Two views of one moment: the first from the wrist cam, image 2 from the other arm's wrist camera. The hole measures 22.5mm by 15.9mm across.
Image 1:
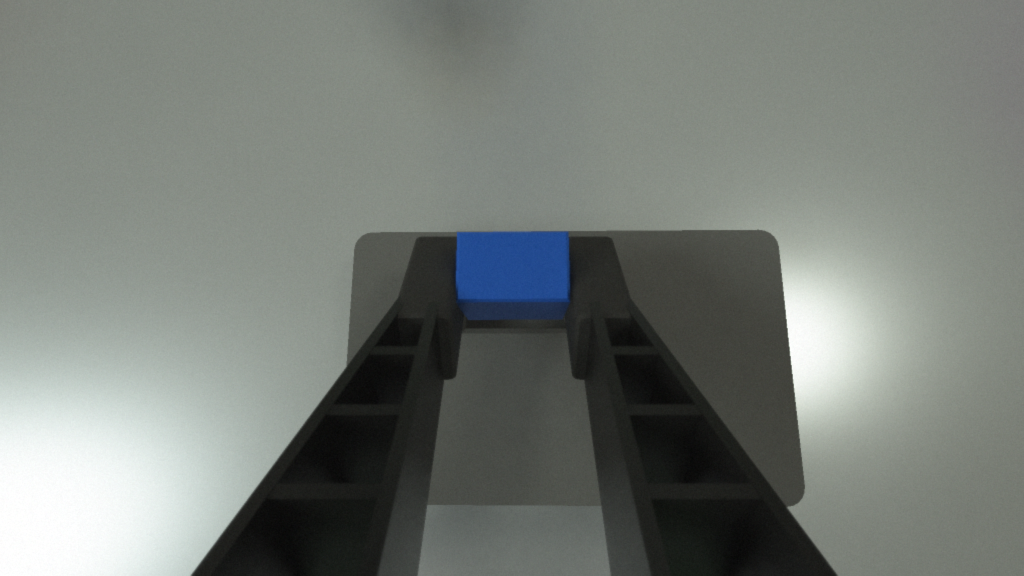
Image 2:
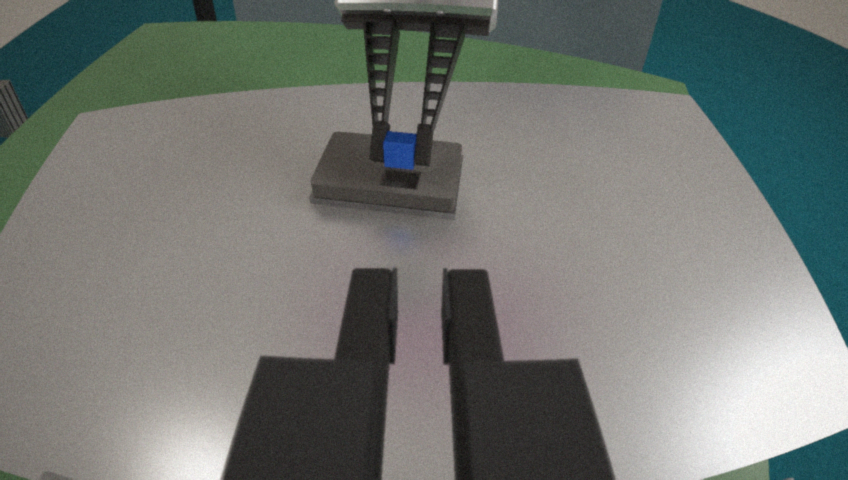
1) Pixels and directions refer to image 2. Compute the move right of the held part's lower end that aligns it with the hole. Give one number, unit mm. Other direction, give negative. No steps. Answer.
-0.3
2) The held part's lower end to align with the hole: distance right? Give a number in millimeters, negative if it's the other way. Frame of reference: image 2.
-0.3
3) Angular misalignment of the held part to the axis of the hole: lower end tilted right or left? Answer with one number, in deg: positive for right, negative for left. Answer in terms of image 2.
0
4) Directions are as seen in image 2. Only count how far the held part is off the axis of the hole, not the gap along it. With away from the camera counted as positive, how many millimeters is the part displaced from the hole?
1.9 mm
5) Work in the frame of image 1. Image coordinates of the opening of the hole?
[516, 292]
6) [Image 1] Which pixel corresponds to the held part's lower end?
[515, 290]
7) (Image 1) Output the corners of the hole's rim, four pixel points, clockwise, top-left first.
[466, 258], [566, 257], [567, 327], [465, 327]
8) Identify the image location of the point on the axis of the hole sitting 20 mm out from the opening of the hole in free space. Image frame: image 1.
[514, 271]
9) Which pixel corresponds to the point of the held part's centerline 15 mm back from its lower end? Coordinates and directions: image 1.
[513, 273]
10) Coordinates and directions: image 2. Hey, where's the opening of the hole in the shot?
[400, 178]
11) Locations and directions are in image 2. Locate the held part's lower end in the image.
[400, 162]
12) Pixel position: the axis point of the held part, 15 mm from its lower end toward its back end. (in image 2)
[400, 144]
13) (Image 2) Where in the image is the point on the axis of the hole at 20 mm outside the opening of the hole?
[400, 154]
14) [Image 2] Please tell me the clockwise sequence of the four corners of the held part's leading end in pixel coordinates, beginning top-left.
[388, 156], [415, 158], [412, 169], [385, 166]
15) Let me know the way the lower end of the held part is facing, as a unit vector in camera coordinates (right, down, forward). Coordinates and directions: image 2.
[-0.02, 0.66, 0.75]
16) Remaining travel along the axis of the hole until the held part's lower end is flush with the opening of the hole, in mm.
11.6 mm
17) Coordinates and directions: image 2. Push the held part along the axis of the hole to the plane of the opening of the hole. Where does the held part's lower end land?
[400, 176]
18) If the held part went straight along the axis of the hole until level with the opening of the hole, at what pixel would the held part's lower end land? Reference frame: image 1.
[516, 301]
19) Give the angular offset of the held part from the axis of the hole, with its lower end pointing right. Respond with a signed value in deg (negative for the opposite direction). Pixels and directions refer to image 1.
0
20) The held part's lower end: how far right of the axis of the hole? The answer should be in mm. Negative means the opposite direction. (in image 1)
0.0
